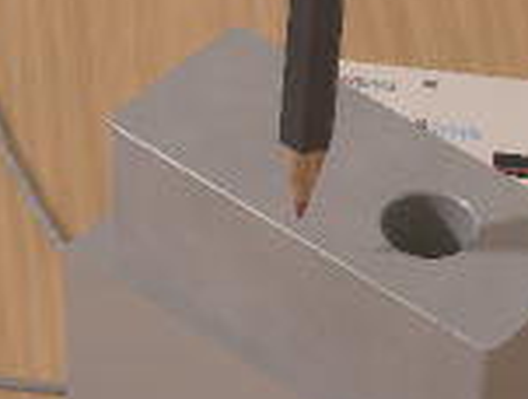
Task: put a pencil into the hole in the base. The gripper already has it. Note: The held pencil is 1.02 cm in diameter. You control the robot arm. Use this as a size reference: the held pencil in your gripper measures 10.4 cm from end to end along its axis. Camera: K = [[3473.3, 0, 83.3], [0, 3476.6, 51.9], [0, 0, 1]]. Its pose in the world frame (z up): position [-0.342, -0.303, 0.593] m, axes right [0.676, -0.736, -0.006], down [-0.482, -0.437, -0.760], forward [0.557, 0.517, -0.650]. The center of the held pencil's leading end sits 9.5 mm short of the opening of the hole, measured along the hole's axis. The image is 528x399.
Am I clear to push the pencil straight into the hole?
Not yet. Swing the pencil's rear end 5° toward the viewer, pivoting on its leading end. Shift the pencil 23.0 mm to the right and 10.6 mm away from the viewer. Then slide it straight in.
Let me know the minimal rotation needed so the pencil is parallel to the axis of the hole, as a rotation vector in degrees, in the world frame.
[2, -5, 0]
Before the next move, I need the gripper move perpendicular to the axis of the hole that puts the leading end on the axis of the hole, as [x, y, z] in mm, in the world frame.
[22.2, -12.1, 0.0]
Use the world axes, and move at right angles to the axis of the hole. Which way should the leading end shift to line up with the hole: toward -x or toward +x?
+x
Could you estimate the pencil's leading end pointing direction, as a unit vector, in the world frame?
[-0.09, -0.04, -1.00]
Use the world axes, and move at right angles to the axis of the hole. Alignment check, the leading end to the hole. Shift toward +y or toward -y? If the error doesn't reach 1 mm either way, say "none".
-y
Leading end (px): (299,216)
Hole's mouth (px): (429,223)
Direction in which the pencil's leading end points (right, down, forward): [-0.03, 0.81, 0.58]
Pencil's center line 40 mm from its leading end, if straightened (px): (308,43)
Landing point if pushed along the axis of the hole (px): (298,255)
